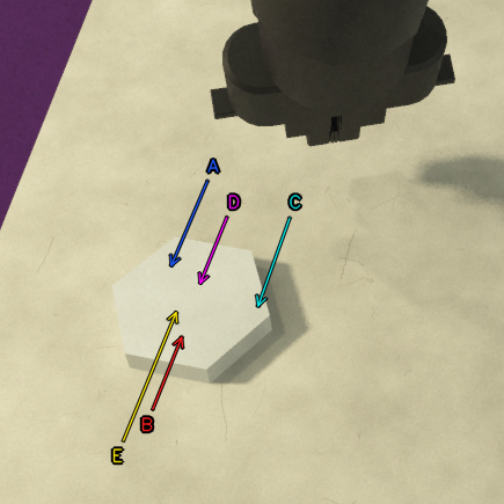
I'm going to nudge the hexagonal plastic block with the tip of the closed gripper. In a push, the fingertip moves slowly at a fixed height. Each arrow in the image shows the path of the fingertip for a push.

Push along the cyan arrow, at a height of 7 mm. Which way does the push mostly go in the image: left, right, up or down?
down

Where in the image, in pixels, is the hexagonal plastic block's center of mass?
(191, 307)

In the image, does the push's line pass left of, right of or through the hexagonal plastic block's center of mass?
Right of it

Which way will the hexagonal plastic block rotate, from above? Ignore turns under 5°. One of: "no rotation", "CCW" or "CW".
CW
